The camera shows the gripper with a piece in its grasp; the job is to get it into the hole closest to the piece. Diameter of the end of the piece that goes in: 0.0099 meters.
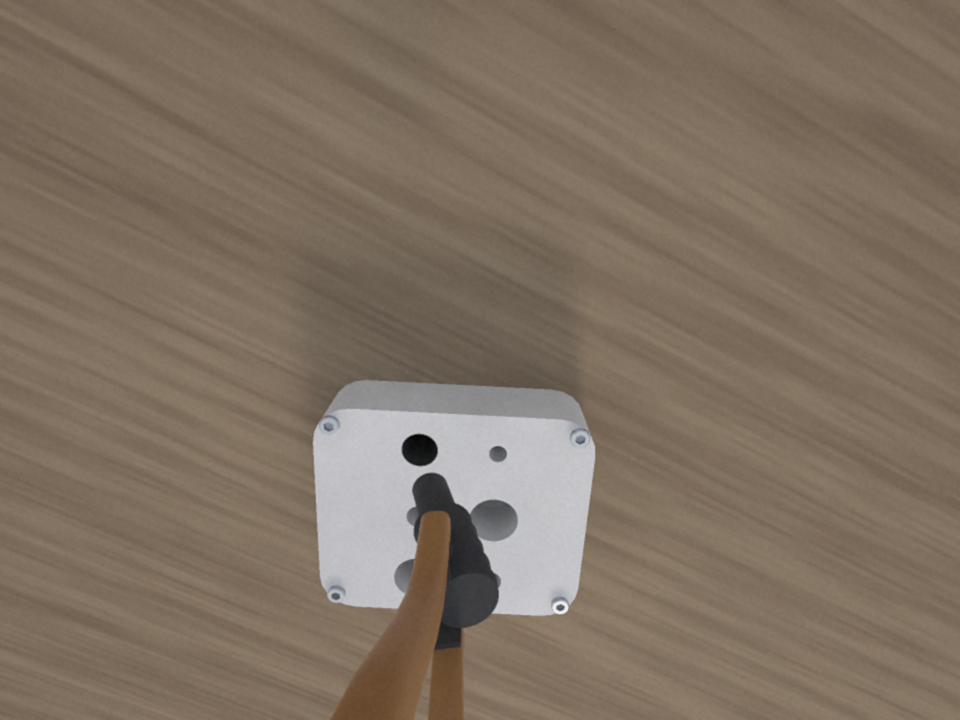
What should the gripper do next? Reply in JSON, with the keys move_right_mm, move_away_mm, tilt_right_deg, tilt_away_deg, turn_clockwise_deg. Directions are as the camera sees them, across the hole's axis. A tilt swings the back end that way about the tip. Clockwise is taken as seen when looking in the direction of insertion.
{"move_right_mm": -5.1, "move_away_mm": -0.3, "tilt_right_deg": -15, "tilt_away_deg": 4, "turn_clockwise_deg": 0}
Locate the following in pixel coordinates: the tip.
(429, 487)
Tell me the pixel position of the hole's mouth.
(419, 450)
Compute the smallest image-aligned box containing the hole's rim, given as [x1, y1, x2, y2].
[401, 433, 437, 466]
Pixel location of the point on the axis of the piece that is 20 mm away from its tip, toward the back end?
(443, 529)
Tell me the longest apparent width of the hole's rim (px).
37
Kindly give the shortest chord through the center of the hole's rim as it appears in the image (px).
32
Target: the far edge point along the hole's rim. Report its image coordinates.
(416, 466)
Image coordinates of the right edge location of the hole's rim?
(437, 453)
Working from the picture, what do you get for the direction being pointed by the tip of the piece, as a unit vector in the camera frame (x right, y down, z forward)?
[-0.25, -0.31, 0.92]
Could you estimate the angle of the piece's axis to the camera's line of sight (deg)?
32
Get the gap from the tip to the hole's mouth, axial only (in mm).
19.0
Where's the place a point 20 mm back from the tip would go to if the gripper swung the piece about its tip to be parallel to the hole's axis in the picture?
(421, 531)
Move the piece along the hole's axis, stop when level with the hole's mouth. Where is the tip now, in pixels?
(435, 454)
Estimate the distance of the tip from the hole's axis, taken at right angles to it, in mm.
5.1
